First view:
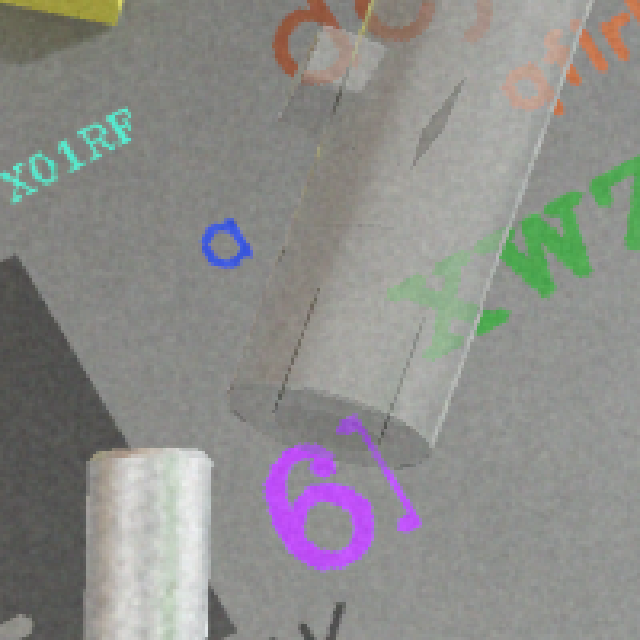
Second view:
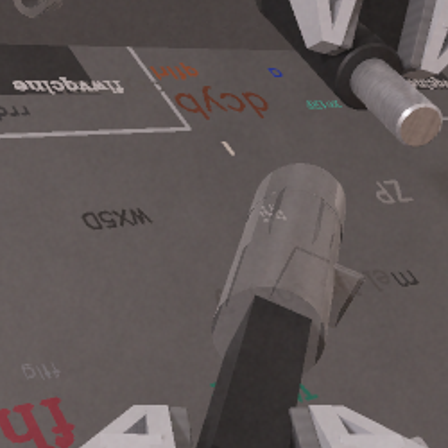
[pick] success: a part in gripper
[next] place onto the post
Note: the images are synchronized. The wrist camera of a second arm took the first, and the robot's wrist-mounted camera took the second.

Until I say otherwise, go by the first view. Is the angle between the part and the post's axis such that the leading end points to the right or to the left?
left
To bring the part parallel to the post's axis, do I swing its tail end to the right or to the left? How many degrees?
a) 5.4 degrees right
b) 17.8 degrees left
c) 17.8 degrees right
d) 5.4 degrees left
b
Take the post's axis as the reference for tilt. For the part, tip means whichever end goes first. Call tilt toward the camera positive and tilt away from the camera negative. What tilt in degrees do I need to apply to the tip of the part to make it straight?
-10.2°
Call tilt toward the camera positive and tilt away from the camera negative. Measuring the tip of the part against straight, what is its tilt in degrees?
+10.2°
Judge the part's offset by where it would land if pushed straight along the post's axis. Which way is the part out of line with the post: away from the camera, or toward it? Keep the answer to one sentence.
It is out of line away from the camera.
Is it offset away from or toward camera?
Away
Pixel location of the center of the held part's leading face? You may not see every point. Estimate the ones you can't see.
(325, 429)
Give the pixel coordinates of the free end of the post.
(149, 453)
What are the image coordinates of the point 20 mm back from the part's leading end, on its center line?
(410, 195)
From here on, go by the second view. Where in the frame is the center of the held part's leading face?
(299, 205)
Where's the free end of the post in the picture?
(420, 126)
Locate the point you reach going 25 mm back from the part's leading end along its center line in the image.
(284, 267)
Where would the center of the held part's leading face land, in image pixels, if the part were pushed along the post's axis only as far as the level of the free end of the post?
(294, 197)
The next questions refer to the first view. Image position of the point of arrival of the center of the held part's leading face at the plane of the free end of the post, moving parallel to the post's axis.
(323, 475)
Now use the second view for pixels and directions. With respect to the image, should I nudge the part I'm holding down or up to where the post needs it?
up
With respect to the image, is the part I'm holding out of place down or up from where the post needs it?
down
